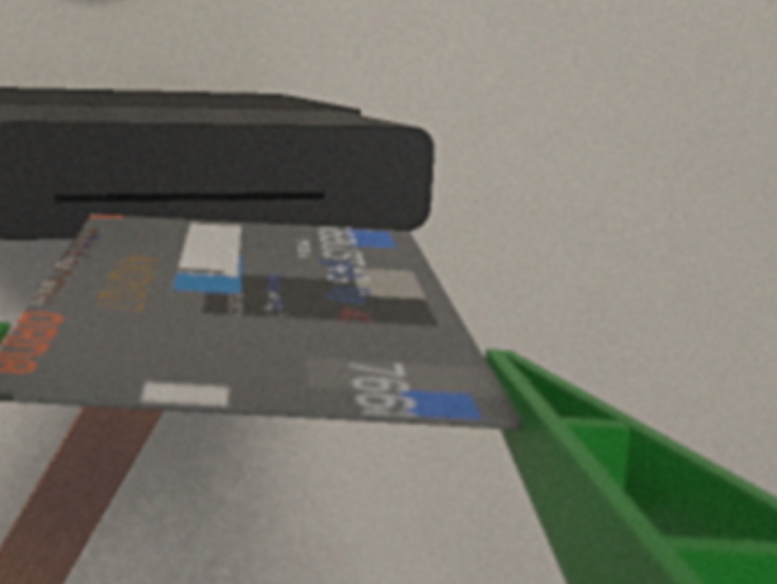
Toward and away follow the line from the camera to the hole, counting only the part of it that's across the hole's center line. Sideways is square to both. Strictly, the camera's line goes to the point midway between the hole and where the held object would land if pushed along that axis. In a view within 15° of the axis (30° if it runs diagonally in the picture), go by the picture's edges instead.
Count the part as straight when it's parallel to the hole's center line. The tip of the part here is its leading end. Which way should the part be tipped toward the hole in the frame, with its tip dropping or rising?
dropping
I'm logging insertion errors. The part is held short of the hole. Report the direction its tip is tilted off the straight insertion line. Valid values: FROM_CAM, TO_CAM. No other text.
FROM_CAM
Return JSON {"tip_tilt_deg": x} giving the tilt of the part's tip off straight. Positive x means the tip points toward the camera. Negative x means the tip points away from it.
{"tip_tilt_deg": -18}
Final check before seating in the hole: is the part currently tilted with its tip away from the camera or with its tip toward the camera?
It is tilted with its tip 18° away from the camera.
